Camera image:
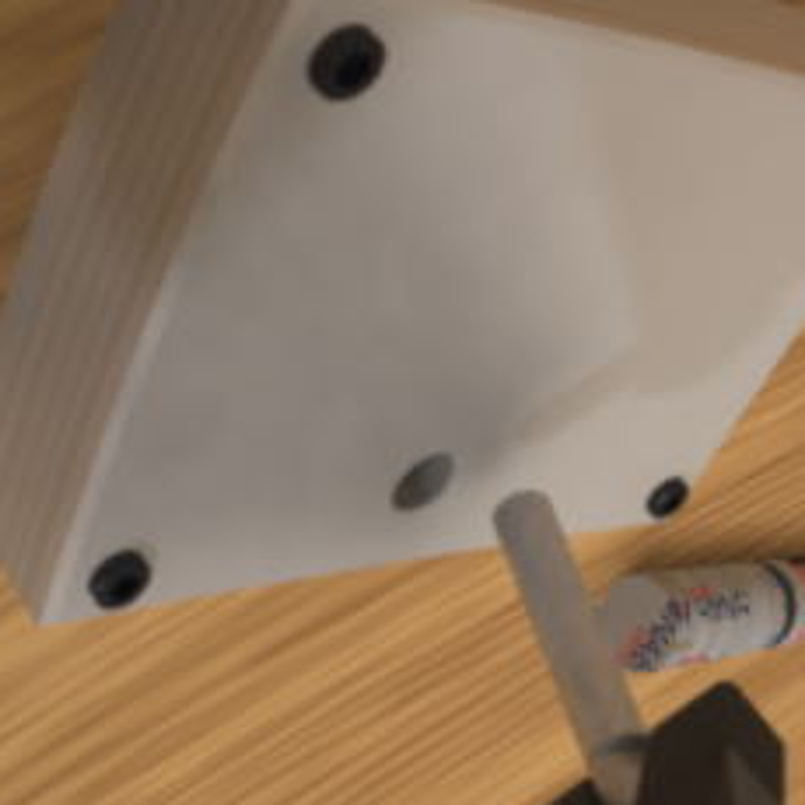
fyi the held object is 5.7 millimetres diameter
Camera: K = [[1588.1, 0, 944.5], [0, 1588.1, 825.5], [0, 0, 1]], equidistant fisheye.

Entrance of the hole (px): (426, 484)

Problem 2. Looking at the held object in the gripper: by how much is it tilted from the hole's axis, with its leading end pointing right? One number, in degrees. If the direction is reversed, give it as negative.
14
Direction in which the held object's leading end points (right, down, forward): [-0.43, -0.80, 0.43]
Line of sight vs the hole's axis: 59°
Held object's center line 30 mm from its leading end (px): (623, 765)

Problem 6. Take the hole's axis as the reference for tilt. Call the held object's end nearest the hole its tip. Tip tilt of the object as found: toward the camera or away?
As found, the tip is tilted 15° away from the camera.

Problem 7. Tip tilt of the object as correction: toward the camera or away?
As correction, the tip should be tilted 15° toward the camera.
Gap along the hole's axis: 7.1 mm
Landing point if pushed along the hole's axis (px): (477, 458)

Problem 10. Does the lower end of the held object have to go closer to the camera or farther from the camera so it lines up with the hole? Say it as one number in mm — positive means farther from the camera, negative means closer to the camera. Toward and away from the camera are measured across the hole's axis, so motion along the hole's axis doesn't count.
-2.5

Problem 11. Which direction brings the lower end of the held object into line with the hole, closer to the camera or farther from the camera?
Closer
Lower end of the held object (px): (520, 509)
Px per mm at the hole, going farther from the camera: 5.6
